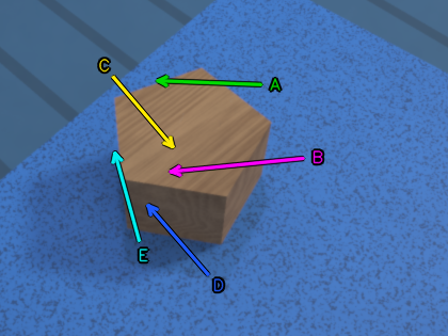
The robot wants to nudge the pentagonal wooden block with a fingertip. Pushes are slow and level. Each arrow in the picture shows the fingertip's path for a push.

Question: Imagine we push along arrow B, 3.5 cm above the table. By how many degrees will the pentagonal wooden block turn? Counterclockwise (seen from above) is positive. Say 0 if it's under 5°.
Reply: -35
